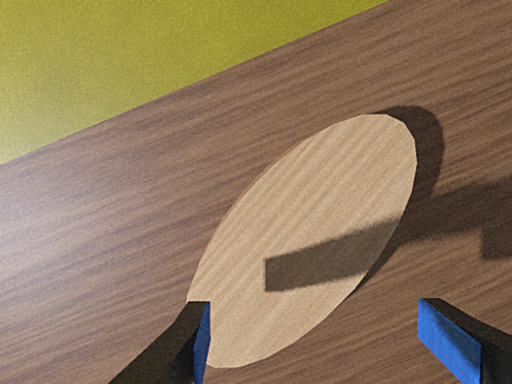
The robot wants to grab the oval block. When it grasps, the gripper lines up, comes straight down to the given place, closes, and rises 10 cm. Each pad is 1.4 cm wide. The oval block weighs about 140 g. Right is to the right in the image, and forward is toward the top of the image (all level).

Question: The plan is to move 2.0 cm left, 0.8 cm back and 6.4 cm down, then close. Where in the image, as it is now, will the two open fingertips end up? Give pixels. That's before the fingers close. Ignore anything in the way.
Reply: [177, 292] and [326, 290]

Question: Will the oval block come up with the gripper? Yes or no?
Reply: No

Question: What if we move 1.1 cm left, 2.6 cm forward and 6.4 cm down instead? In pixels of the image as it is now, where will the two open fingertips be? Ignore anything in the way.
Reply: [196, 221] and [346, 220]

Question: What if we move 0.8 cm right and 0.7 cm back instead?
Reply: [235, 339] and [441, 336]

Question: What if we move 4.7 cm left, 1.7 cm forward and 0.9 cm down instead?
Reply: [80, 267] and [280, 264]
